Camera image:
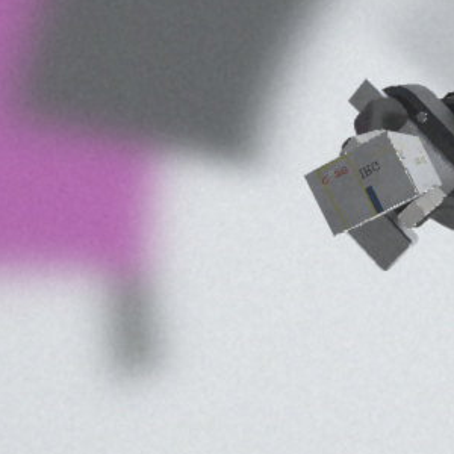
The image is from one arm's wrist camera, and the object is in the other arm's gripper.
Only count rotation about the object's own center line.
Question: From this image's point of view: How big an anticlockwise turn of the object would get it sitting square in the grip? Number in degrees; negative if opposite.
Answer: +17.1
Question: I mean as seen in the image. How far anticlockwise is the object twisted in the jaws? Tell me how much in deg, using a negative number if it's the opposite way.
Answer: -17.1
